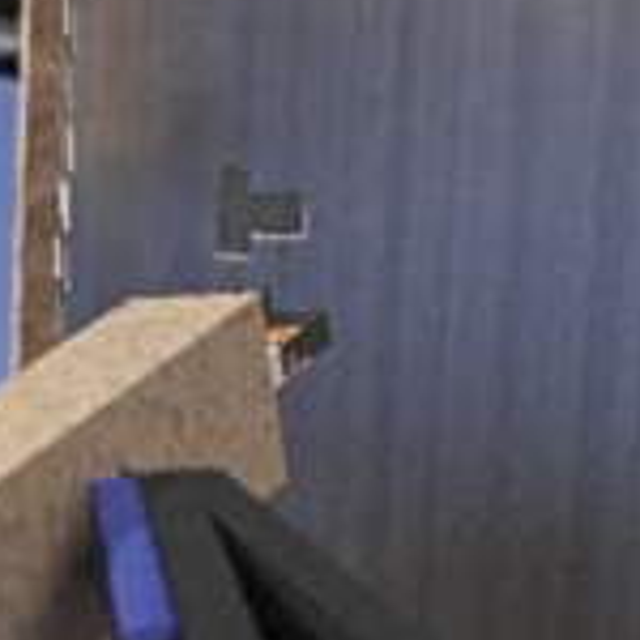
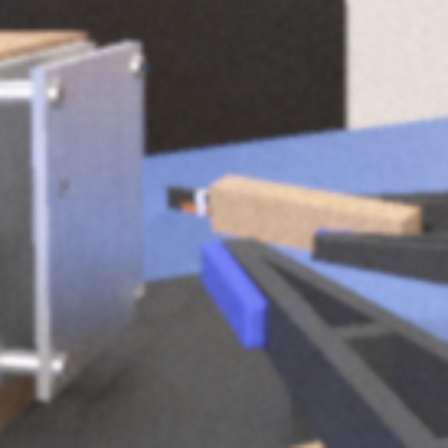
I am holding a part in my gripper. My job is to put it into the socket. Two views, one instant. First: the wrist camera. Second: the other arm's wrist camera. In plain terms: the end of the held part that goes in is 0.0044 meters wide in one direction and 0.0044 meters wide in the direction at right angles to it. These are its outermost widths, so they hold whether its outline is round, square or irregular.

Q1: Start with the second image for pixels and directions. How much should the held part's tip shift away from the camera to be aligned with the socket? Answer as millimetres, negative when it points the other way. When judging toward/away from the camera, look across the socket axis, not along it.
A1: 0.4

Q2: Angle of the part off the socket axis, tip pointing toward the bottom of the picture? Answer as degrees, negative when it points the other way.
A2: -6

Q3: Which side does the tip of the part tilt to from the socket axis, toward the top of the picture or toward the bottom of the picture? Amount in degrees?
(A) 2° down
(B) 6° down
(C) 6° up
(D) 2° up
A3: C

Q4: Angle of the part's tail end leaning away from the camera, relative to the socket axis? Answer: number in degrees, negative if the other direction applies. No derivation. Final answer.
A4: -24

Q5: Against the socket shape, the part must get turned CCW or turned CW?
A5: CW
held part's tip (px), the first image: [289, 327]
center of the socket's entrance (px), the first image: [261, 215]
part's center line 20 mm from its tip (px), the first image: [144, 437]
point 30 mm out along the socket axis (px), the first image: [316, 350]
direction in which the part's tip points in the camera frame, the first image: [0.46, -0.25, 0.85]
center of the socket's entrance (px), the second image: [64, 185]
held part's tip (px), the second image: [173, 194]
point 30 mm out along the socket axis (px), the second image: [209, 191]
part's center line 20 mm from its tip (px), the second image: [255, 209]
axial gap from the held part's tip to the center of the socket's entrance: 22.7 mm
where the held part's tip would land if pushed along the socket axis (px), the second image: [64, 189]
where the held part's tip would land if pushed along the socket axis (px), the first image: [251, 228]
